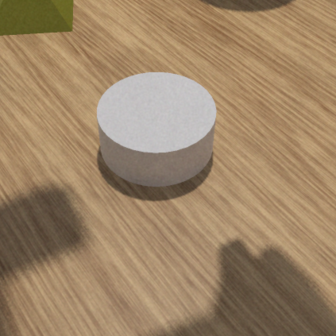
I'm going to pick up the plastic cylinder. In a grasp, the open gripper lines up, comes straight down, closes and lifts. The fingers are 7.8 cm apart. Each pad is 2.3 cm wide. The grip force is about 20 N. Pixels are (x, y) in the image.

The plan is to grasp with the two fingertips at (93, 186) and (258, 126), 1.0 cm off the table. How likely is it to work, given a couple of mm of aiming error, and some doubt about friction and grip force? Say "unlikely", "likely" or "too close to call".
too close to call
